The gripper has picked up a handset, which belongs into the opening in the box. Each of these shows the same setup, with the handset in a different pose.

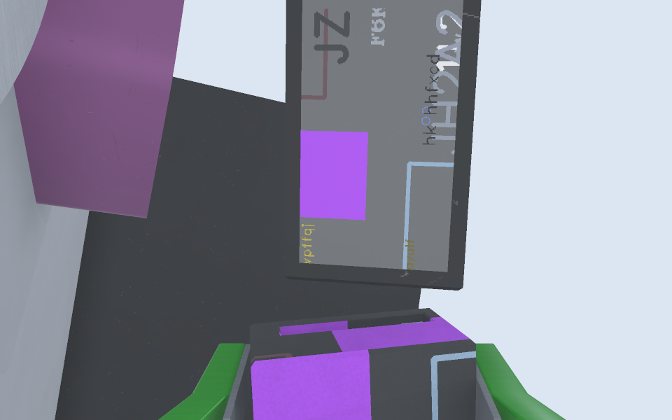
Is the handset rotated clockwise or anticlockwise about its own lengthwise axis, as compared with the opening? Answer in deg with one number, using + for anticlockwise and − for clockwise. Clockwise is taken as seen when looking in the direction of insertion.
-19
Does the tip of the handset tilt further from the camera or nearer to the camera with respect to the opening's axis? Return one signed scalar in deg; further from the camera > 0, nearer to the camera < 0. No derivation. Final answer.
4
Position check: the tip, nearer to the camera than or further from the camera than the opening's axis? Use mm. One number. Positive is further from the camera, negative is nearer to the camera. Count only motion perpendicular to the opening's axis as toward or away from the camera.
-24.2
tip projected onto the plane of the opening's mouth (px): (374, 350)

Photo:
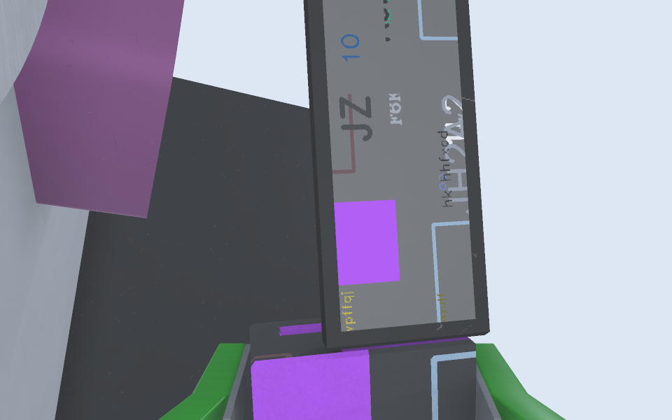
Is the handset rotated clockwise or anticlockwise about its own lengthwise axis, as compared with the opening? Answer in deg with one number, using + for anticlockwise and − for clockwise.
0
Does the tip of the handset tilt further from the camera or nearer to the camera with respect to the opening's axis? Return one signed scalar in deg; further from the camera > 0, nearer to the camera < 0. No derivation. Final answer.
-7
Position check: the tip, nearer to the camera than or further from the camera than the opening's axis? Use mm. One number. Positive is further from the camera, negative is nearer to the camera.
-18.2
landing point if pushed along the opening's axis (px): (406, 342)

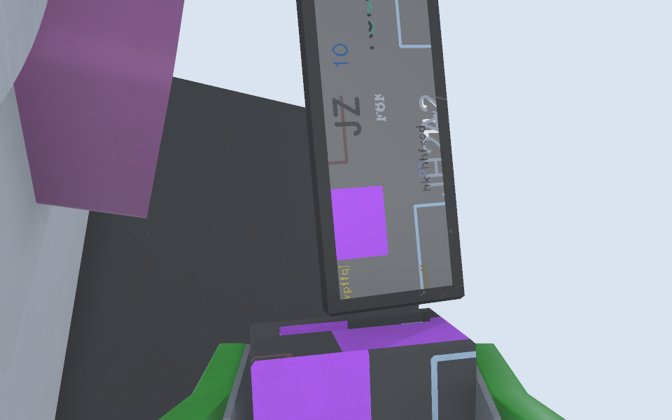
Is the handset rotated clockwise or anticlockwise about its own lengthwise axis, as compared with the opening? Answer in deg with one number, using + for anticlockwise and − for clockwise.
4
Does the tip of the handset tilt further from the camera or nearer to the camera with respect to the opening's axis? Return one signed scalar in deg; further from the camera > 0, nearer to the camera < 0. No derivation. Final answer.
-5
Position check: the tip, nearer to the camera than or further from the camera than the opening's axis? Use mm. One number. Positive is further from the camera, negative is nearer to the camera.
6.0
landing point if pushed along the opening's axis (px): (395, 316)

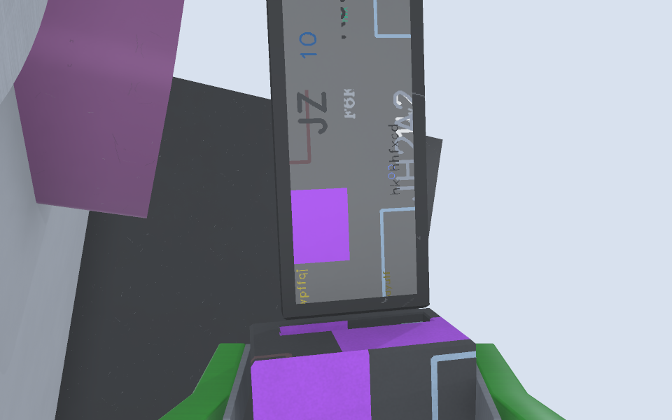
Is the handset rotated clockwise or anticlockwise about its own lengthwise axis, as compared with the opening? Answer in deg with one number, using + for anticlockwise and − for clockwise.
0
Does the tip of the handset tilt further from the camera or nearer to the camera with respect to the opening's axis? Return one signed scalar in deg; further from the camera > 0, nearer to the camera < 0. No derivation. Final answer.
0
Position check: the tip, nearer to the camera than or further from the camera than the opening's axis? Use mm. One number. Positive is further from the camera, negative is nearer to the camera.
0.0
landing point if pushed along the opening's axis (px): (355, 322)

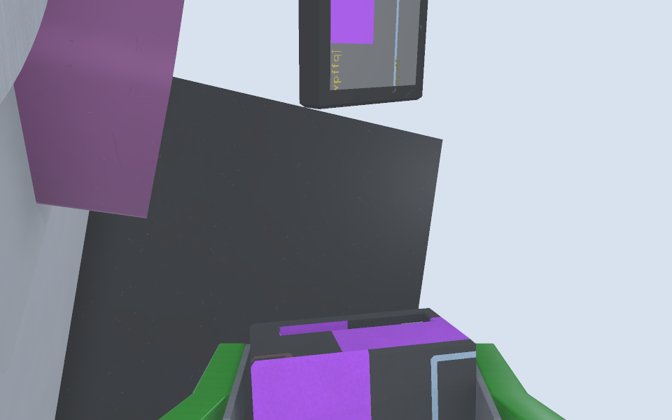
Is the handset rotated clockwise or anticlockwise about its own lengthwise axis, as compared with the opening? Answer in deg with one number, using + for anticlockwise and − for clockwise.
34
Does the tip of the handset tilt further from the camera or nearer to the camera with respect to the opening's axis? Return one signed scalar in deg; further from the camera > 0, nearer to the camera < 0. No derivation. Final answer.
12
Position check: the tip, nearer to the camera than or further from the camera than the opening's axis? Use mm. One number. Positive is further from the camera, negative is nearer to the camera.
0.4
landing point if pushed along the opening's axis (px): (372, 322)

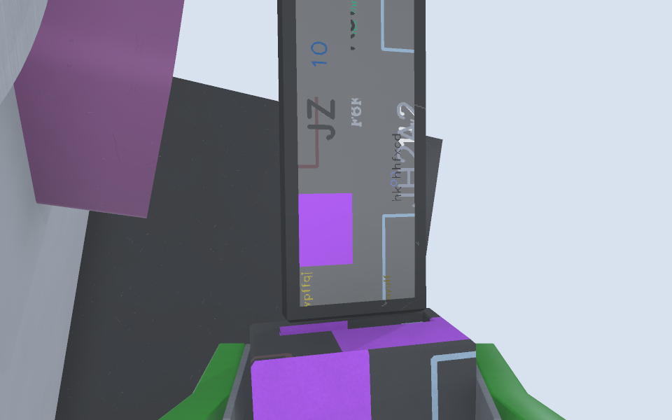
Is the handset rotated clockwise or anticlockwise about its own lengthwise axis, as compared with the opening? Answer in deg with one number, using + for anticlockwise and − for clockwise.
6
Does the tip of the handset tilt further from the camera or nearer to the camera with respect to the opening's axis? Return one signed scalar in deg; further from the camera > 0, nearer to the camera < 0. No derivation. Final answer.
-2
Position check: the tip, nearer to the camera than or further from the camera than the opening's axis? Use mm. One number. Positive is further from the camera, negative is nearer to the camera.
3.2
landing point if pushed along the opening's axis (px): (355, 319)

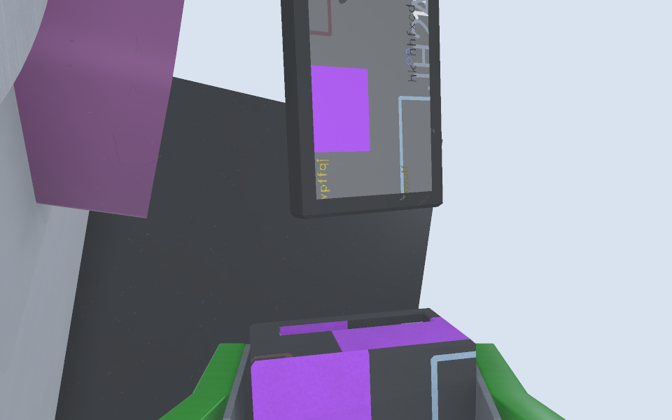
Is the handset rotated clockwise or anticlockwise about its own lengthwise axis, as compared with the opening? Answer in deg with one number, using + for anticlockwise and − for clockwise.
18
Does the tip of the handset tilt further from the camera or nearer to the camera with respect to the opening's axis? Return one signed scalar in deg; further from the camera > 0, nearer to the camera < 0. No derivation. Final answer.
0
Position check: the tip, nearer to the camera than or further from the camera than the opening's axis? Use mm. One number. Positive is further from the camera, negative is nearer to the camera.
-12.3
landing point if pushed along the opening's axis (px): (374, 335)

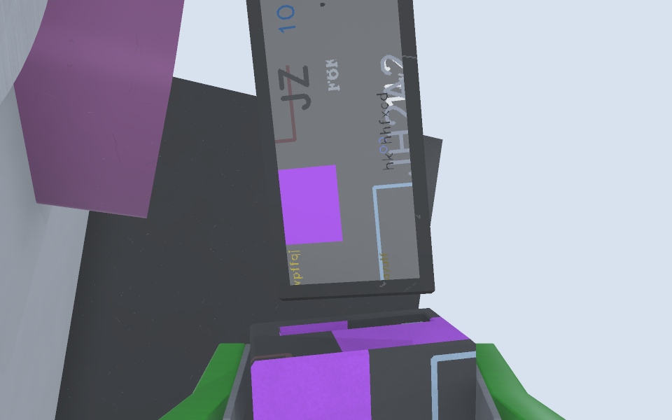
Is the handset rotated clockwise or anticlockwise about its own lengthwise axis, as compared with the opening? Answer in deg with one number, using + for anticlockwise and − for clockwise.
-19
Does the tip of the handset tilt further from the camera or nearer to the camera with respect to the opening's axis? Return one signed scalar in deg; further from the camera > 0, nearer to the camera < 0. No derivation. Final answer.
1
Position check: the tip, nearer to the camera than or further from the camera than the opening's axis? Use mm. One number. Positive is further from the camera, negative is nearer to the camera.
-7.6
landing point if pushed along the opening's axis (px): (358, 330)
